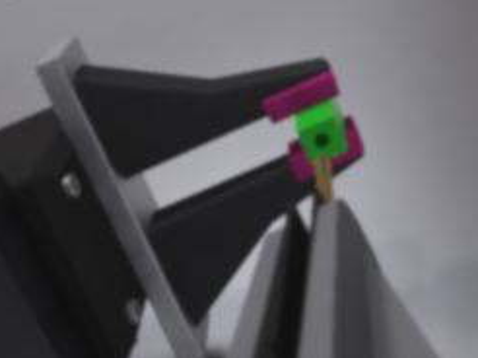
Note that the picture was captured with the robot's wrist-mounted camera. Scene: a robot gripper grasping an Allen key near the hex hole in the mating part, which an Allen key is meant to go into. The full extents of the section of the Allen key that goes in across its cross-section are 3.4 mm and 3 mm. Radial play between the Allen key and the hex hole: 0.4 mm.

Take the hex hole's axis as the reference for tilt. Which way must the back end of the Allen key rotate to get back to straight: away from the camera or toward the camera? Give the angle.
Away from the camera, 5°
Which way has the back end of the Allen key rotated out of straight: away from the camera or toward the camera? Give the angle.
Toward the camera, 5°
